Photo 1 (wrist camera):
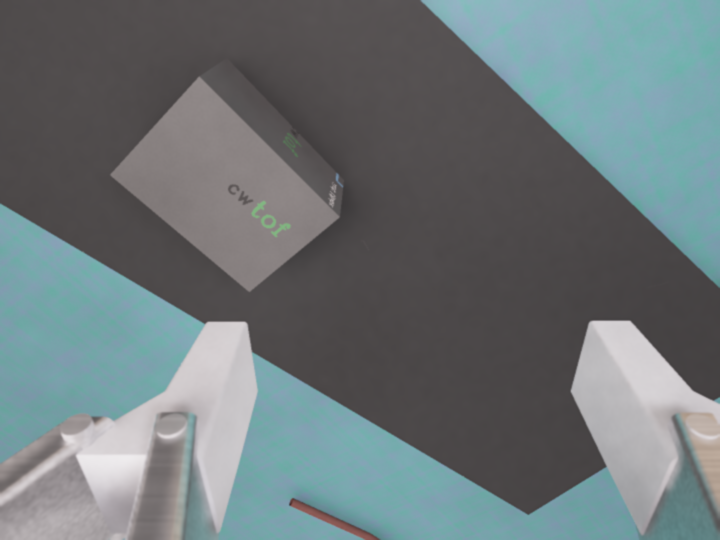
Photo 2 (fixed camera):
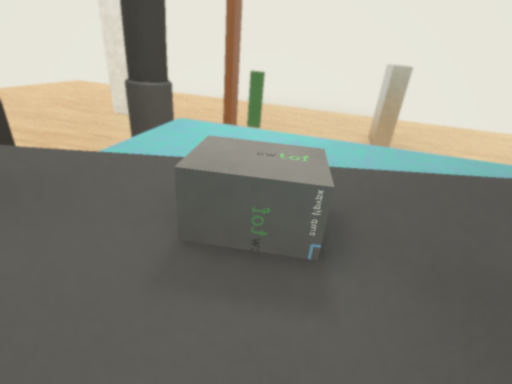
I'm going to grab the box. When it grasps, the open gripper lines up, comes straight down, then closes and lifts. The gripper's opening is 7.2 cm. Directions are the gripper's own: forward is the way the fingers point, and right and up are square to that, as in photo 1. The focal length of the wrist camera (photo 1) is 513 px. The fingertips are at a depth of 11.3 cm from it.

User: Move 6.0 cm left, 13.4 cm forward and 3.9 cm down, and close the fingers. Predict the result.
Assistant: It slips out as the fingers close.

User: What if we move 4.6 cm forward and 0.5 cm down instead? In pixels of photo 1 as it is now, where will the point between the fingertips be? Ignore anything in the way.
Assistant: [402, 270]

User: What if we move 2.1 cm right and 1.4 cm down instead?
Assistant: [501, 404]

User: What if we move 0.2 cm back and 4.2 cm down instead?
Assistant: [408, 486]
